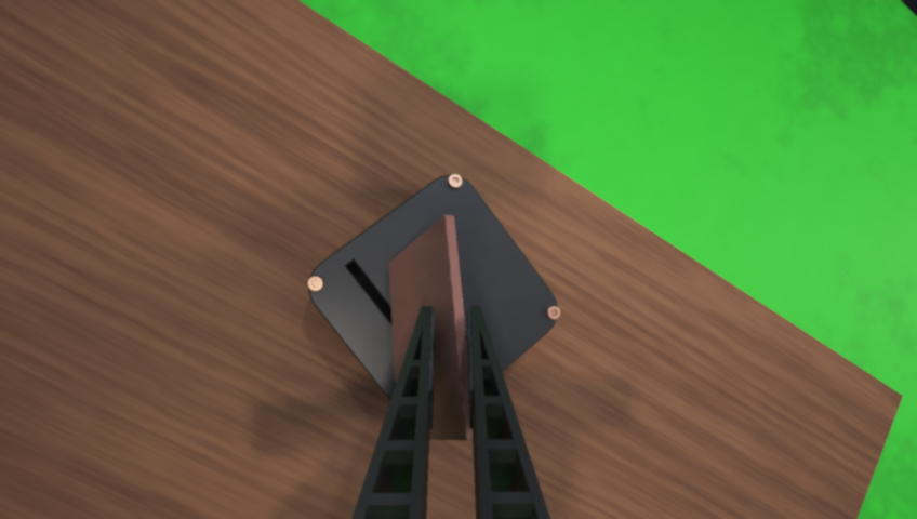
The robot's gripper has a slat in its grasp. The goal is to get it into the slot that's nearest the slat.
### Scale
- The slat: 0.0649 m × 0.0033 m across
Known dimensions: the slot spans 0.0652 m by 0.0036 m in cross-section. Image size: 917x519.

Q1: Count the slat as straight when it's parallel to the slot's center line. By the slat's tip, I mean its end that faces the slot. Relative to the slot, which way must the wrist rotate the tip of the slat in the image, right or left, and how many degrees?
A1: Right, 17 degrees
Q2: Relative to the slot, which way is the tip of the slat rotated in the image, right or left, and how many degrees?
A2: Left, 17 degrees
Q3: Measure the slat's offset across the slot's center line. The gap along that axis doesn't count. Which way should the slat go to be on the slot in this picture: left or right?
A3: right
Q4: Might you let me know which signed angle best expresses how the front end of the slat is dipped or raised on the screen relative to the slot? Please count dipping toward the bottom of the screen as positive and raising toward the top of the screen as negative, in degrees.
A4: +14°
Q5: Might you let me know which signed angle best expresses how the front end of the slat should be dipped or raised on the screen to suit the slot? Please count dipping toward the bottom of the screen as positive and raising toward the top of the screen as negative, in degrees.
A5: -14°
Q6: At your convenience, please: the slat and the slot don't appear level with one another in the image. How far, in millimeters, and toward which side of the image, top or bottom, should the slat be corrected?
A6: Toward the top, 6.0 mm
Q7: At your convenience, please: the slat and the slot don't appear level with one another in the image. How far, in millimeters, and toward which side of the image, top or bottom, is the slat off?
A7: Toward the bottom, 6.0 mm
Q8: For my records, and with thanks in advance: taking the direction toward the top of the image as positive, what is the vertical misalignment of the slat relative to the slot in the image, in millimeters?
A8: -6.0 mm
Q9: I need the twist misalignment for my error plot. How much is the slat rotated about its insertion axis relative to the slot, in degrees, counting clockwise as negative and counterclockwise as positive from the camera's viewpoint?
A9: -37°
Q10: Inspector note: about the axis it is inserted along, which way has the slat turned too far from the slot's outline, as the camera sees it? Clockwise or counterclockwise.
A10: clockwise
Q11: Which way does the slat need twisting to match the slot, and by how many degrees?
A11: Counterclockwise, 37°
